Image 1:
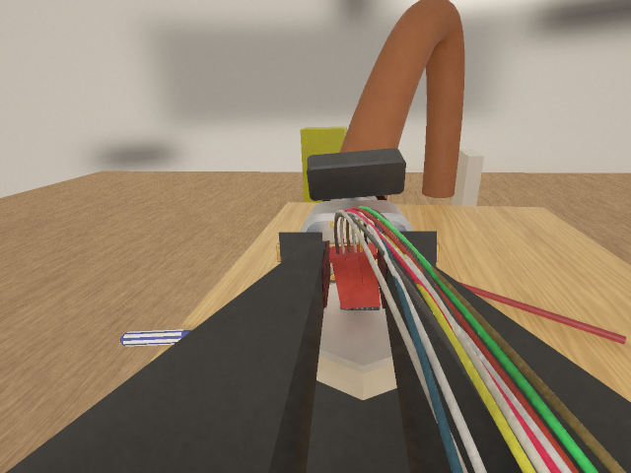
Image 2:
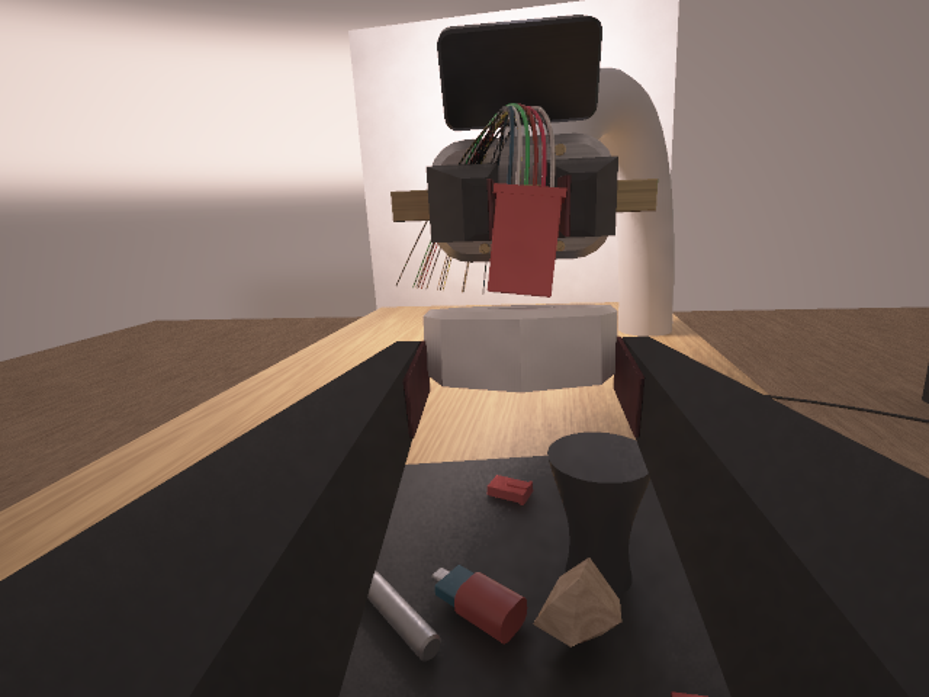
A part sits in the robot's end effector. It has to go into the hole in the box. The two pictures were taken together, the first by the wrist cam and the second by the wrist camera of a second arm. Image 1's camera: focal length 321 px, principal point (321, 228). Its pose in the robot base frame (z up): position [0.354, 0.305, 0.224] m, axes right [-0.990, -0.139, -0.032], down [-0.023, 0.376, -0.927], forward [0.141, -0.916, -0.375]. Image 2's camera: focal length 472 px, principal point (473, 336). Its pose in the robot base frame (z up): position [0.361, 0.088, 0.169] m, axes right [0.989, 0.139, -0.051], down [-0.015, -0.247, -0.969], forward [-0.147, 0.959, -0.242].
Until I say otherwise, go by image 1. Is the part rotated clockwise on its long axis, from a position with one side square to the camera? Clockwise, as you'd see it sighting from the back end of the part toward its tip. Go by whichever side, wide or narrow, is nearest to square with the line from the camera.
yes
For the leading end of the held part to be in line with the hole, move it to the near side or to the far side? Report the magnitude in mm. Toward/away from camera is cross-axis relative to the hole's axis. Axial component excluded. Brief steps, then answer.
Image 1: tip at (360, 302), hole at (359, 303)
Image 2: tip at (519, 294), hole at (520, 308)
Let g be the gap along the axis, d the offset away from image 1's camera, and s the offset to the right in image 1
s ≈ 0.3 mm
In image 1 it looks 0.6 mm out along the axis: 0.72 g + 0.7 d = 0.6
In image 2 it looks 3.2 mm out along the axis: 1.0 g - 0.03 d = 3.2
Solving: g = 3.1 mm, d = -2.4 mm
Answer: far side, 2.4 mm
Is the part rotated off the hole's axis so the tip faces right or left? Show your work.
Tip at (360, 302)
20 mm back along its center line: (354, 261)
If it were straight, that would be at (361, 260)
The difference has a component of 6.9 px left
At about 2.83 px/mm, that's 6.9 / 2.83 = 2.4 mm
Its back end leans asin(2.4 / 20) = 7° that way, so its tip points right
Answer: right
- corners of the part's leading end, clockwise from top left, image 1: (341, 297), (379, 294), (380, 307), (340, 309)
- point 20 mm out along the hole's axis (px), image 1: (360, 263)
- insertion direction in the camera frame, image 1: [0.05, 0.86, 0.51]
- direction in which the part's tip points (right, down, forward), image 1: [0.18, 0.84, 0.51]
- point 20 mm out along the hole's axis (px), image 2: (518, 221)
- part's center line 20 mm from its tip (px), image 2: (527, 209)
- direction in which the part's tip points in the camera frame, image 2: [-0.09, 0.99, 0.09]
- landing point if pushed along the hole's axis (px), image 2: (519, 307)
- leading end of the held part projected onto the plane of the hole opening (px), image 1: (360, 308)
